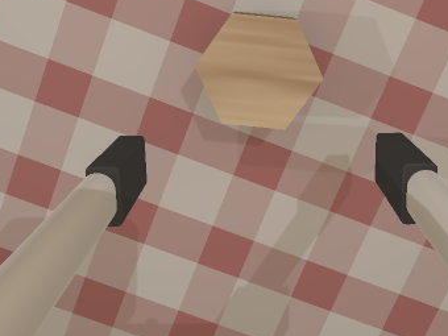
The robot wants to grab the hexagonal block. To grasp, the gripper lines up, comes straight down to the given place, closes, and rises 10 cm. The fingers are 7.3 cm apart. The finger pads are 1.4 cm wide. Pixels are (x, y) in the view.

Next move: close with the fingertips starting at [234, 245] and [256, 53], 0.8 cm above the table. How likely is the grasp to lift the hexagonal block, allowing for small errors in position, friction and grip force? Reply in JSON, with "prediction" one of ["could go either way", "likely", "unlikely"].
{"prediction": "unlikely"}
